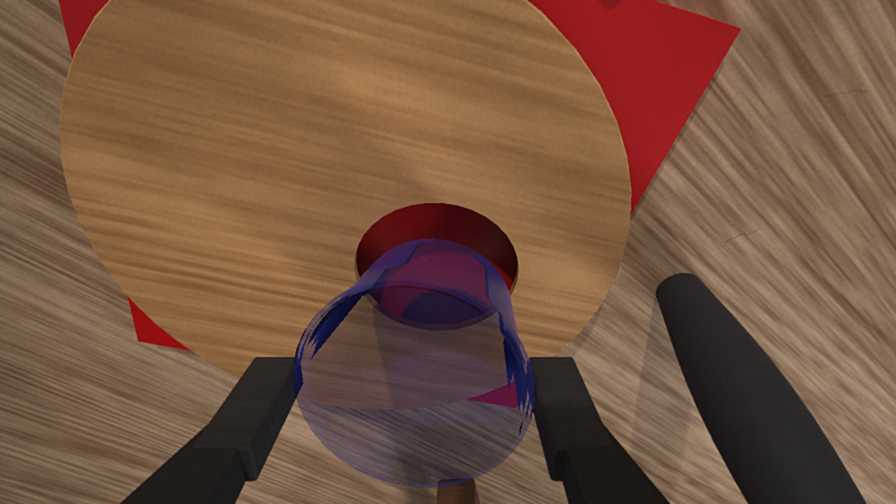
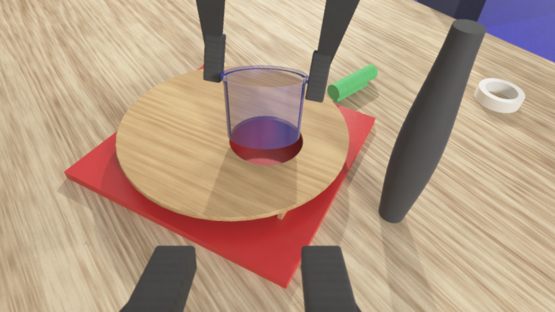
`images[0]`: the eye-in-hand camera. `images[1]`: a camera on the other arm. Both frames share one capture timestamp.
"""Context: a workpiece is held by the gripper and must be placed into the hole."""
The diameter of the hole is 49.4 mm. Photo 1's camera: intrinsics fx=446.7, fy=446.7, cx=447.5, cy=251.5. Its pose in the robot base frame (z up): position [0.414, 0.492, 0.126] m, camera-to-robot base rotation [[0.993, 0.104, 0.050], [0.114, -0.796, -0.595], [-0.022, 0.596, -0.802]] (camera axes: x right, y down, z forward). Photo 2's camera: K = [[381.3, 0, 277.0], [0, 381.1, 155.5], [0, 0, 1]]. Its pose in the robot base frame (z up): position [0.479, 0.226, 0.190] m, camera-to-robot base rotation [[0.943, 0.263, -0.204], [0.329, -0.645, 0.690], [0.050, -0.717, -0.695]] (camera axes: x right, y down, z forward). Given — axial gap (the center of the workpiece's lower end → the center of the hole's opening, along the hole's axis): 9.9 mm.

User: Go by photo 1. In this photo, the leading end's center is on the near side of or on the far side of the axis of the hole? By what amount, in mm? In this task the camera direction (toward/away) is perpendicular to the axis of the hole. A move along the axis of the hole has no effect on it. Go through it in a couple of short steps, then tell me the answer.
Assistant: Photo 1: leading end at (434, 312), hole at (436, 273)
Photo 2: leading end at (263, 133), hole at (266, 138)
Let g be the gap along the axis, d the offset away from photo 1's camera, and s the offset to the right in photo 1
s ≈ 0.1 mm
In photo 1 it looks 11.5 mm out along the axis: 0.64 g + 0.77 d = 11.5
In photo 2 it looks 3.1 mm out along the axis: 0.75 g - 0.64 d - 0.19 s = 3.1
Solving: g = 9.9 mm, d = 6.7 mm
=> 6.7 mm to the far side

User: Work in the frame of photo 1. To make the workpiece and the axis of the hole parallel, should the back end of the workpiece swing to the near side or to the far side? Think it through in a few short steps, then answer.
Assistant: If it were straight, the workpiece would be seen about 44° from end-on
It's seen about 28° from end-on
Its back end leans 44 - 28 = 16° to the near side, so its leading end points to the far side
=> far side

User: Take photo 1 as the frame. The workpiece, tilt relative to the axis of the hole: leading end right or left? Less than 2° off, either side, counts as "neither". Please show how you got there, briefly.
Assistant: Leading end at (434, 312)
30 mm back along its center line: (417, 372)
If it were straight, that would be at (428, 401)
The difference has a component of 12.9 px left
At about 4.26 px/mm, that's 12.9 / 4.26 = 3.0 mm
Its back end leans asin(3.0 / 30) = 6° that way, so its leading end points right
=> right

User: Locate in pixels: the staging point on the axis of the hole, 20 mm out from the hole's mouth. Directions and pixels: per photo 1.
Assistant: (433, 321)

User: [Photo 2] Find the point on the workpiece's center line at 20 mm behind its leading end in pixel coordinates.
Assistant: (264, 103)

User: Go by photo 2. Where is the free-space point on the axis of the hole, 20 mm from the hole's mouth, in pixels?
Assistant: (267, 115)

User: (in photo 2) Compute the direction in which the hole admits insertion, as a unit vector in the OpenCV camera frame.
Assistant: [-0.05, 0.72, 0.69]

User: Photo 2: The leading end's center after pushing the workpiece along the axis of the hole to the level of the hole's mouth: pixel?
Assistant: (263, 145)

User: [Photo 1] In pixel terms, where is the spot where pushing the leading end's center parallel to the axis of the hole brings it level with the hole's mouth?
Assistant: (435, 290)

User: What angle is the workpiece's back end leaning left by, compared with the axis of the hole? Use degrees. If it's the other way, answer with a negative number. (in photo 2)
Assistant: 1
